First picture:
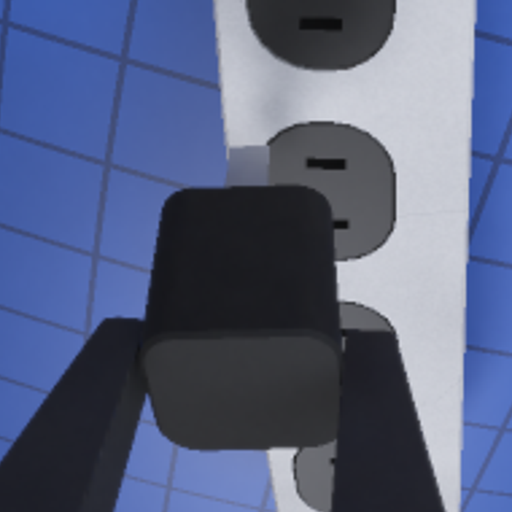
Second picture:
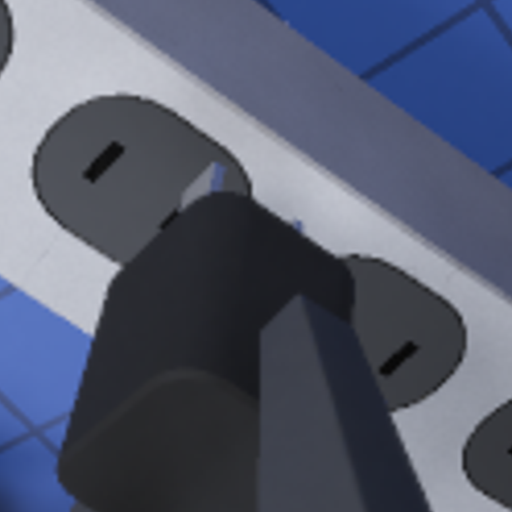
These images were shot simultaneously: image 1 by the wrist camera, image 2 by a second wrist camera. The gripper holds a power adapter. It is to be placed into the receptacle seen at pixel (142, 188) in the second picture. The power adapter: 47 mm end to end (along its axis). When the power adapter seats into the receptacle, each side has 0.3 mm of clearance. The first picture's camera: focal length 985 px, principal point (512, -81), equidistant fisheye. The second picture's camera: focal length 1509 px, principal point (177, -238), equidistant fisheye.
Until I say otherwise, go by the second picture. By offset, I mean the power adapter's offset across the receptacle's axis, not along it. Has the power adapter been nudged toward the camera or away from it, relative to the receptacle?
Toward it
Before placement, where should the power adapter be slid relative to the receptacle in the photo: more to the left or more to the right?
It should be slid more to the left.
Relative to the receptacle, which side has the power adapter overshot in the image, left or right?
Right
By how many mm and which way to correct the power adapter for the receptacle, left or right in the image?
13 mm left
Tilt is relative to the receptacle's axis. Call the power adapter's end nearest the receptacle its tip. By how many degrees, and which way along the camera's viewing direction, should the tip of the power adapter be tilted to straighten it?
4° away from the camera
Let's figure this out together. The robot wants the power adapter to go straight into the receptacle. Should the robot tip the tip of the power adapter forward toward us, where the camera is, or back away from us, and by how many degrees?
Back away from us, 4 degrees.
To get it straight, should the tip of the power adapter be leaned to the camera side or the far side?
Lean it 4° to the far side.
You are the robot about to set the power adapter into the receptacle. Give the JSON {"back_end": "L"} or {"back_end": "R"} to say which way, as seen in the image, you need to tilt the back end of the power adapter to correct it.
{"back_end": "R"}
